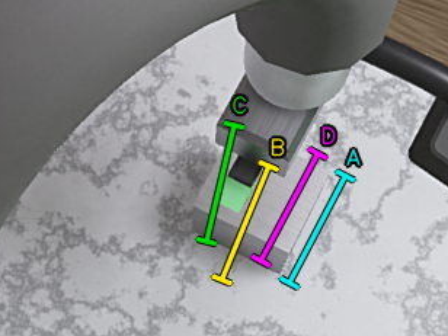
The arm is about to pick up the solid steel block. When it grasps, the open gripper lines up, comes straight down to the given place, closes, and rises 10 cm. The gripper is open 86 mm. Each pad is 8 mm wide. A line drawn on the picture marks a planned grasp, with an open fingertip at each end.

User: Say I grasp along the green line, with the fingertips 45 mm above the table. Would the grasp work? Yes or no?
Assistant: No
